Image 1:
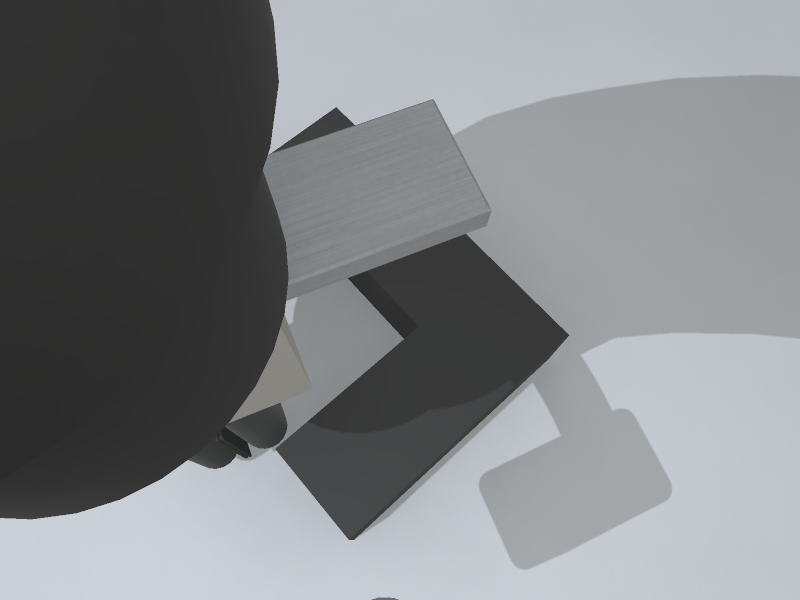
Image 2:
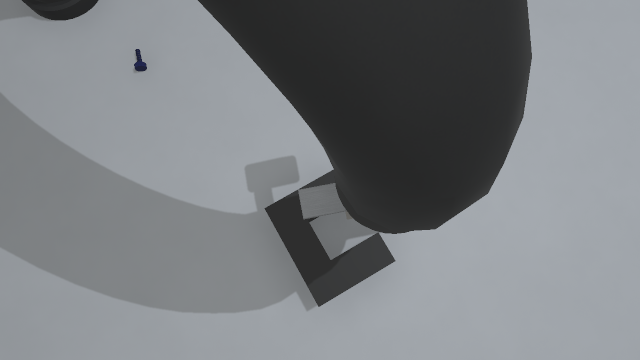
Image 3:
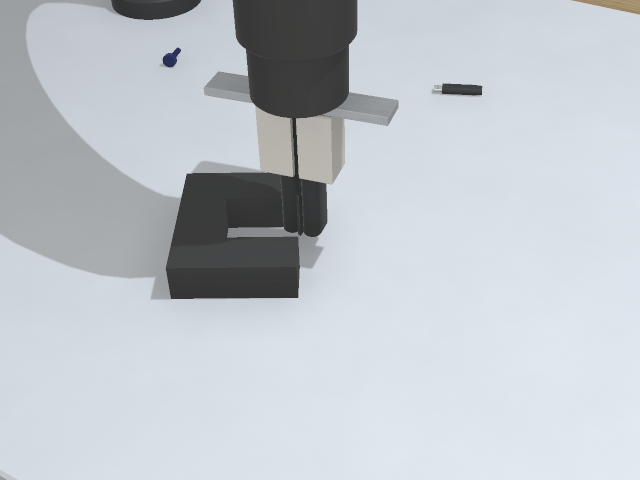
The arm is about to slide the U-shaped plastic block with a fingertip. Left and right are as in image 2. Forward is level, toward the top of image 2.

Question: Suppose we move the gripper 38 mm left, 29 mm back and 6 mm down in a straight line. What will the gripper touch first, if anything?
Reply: The U-shaped plastic block
